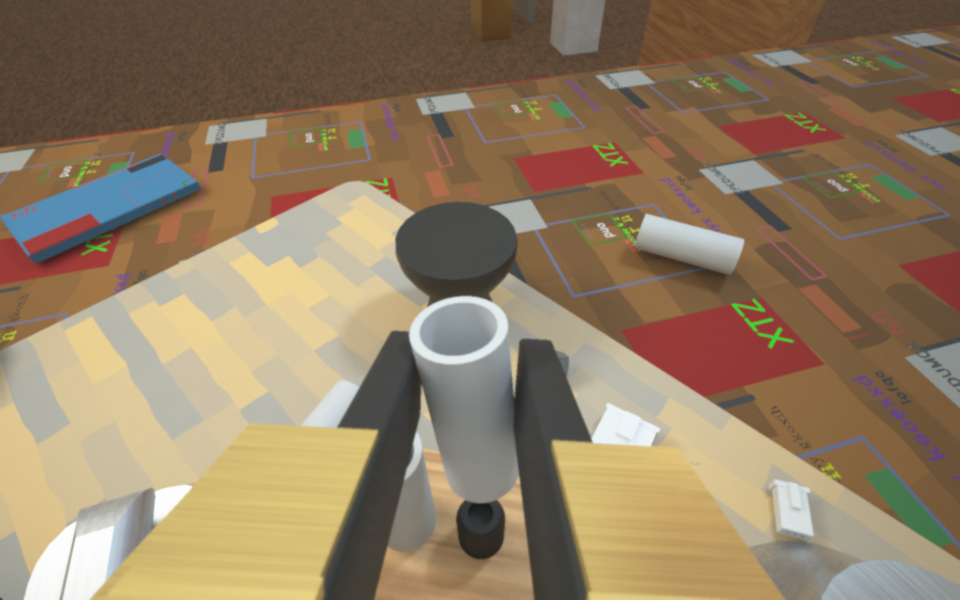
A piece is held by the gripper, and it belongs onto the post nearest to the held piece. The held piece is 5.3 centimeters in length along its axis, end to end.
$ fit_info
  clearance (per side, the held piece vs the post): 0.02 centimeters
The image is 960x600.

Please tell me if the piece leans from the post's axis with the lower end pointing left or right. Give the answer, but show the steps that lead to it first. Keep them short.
Lower end at [482, 468]
50 mm back along its center line: [460, 337]
If it were straight, that would be at [480, 359]
The difference has a component of 20.7 px left
At about 4.85 px/mm, that's 20.7 / 4.85 = 4.3 mm
Its back end leans asin(4.3 / 50) = 5° that way, so its lower end points right
=> right
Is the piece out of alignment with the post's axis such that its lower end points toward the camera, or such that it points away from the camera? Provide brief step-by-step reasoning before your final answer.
If it were straight, the piece would be seen about 24° from end-on
It's seen about 32° from end-on
Its back end leans 32 - 24 = 8° away from the camera, so its lower end points toward the camera
=> toward
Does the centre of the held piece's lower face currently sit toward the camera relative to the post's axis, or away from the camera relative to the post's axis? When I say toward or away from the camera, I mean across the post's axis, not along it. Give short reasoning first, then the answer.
Lower end at [482, 468], post at [480, 513]
Gap along the axis ≈ 28.4 mm
Pushed straight on, it lands at [483, 507]
Its miss has a component of 6.0 px away from the camera
Scale that way ≈ 3.23 px/mm
Offset = 6.0 / 3.23 = 1.9 mm
=> away
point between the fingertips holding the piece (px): [468, 376]
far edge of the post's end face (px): [480, 493]
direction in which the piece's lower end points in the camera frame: [0.10, 0.77, 0.63]
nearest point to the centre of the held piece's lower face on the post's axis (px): [479, 474]
